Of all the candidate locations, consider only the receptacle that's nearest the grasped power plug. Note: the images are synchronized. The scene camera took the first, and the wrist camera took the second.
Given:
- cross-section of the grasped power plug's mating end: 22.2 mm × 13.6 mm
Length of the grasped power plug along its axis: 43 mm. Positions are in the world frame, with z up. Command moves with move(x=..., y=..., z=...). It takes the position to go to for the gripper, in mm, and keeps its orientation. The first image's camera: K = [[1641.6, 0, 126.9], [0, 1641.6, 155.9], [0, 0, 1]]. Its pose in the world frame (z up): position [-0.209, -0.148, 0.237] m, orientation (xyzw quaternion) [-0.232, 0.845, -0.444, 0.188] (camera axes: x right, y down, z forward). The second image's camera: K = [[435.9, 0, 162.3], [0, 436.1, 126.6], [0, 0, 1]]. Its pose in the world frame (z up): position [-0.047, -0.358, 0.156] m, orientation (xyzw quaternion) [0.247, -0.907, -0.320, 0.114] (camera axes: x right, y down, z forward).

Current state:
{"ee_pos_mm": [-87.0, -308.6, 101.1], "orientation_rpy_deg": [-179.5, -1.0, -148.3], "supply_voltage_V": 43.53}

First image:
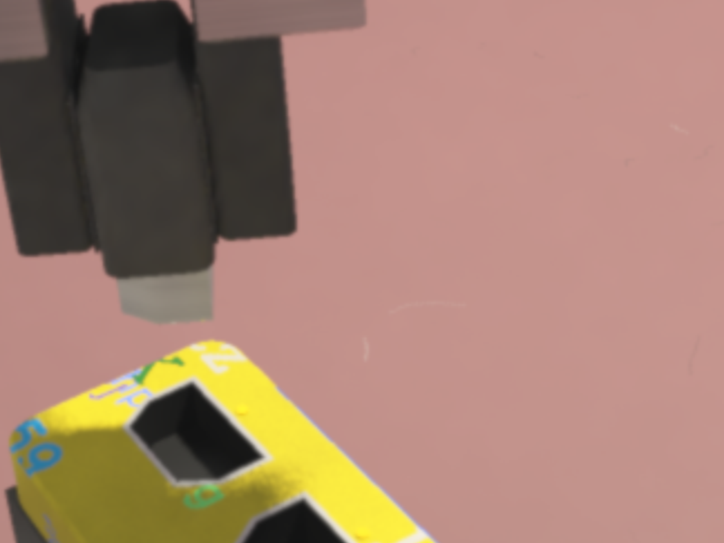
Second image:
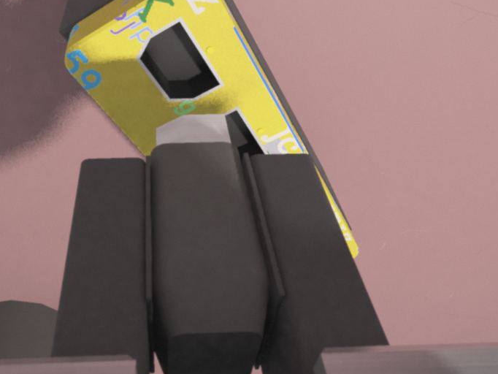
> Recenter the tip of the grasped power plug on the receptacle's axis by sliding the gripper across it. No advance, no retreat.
move(x=-86.5, y=-309.9, z=101.1)
